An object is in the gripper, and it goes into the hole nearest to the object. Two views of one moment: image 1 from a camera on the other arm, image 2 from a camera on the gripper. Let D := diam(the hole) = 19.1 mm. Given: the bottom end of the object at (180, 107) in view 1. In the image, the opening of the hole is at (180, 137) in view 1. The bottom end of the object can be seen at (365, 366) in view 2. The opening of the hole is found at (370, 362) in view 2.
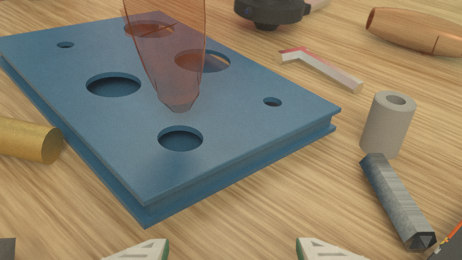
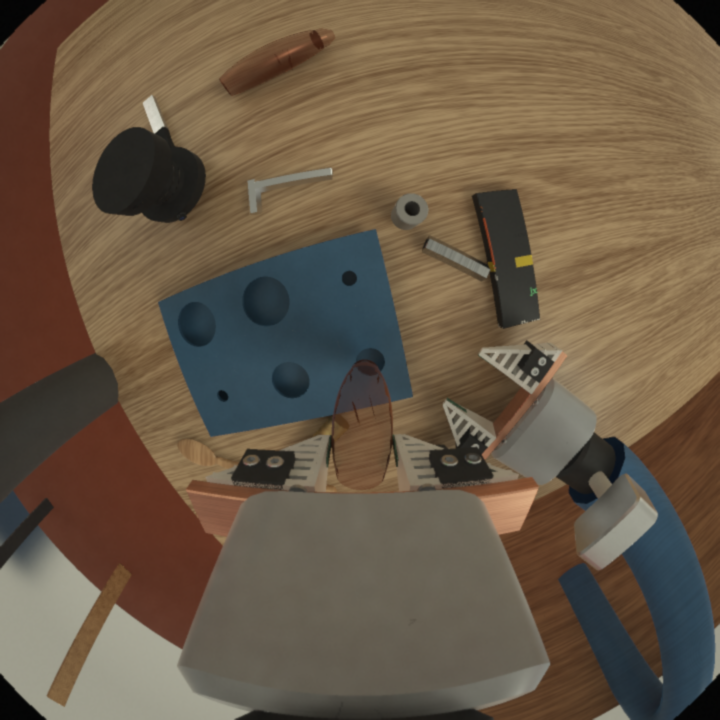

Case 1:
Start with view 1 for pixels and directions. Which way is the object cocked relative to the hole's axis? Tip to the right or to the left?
right
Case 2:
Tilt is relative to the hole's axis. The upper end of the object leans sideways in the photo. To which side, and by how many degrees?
Left, 9.0°
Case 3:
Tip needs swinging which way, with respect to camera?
Toward the camera.
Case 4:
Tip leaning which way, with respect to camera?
Away from the camera.
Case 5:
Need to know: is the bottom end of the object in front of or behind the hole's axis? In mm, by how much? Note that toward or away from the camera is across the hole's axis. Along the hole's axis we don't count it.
behind, 3.8 mm
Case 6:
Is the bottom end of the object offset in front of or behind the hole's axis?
behind
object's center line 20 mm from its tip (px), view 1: (174, 63)
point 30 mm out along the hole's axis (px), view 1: (182, 72)
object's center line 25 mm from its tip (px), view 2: (364, 388)
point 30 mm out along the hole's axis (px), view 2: (371, 379)
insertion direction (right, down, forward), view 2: [0.00, -0.31, 0.95]
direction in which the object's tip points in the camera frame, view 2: [0.03, -0.46, 0.89]
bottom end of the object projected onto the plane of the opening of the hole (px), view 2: (364, 360)
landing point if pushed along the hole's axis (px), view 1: (180, 132)
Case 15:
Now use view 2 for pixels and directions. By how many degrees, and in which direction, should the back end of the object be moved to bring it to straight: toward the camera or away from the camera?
8.8°, toward the camera
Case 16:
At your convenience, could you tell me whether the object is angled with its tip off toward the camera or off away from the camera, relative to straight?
Toward
